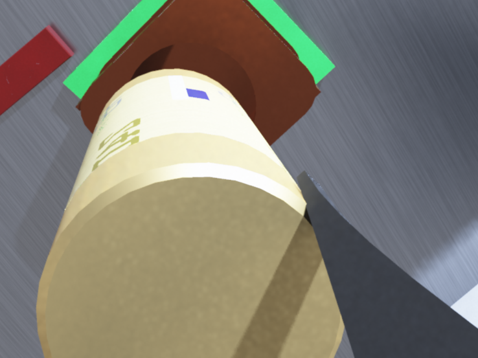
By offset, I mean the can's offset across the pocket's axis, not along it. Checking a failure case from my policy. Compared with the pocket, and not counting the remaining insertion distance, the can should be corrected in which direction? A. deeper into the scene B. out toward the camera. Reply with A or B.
A
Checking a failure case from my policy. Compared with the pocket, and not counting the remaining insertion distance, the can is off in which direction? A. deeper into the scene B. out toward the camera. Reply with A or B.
B
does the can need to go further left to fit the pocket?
no
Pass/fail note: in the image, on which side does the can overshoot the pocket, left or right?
Left
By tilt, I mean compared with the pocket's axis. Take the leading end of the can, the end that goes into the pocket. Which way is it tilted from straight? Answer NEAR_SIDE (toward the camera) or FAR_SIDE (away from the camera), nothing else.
FAR_SIDE
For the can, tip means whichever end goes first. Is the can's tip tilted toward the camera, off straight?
No.
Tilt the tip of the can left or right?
Right
